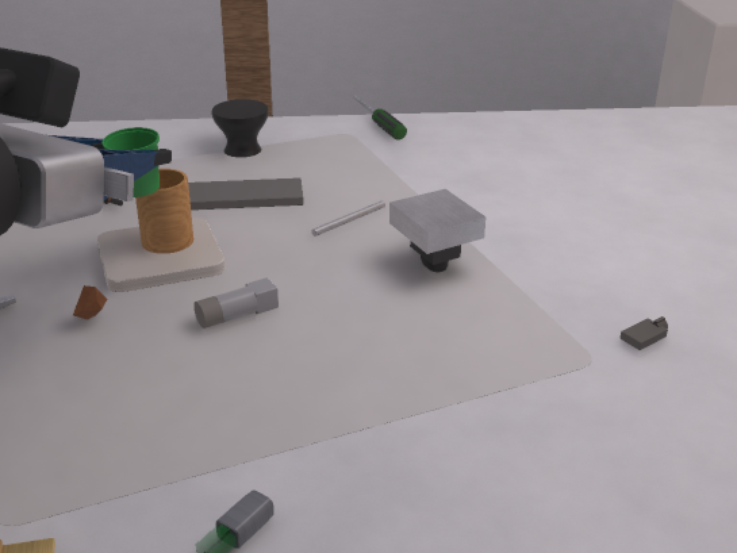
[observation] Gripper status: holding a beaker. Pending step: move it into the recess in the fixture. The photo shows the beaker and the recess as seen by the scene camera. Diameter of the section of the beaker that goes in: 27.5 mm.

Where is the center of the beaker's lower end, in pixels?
[139, 187]

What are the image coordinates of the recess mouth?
[160, 179]

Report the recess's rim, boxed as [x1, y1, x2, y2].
[136, 169, 184, 189]

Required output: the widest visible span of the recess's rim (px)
47

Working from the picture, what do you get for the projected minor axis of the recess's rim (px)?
19

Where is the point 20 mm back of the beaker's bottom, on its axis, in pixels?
[135, 161]

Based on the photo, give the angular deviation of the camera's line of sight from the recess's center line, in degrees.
66

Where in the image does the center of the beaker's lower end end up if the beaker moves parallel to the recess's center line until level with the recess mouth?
[139, 188]

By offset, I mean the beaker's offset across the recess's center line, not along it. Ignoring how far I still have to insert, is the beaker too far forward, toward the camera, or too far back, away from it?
It's too far forward.

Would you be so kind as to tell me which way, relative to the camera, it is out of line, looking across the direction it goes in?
Toward the camera

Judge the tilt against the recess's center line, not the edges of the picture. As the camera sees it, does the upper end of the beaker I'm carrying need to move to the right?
Yes

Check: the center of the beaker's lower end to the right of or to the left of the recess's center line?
Left

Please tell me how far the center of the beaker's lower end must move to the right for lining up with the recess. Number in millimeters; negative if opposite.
15

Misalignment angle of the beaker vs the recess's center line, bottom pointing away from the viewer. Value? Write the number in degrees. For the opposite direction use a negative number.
2

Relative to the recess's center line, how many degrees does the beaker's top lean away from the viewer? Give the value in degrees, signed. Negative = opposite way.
-2
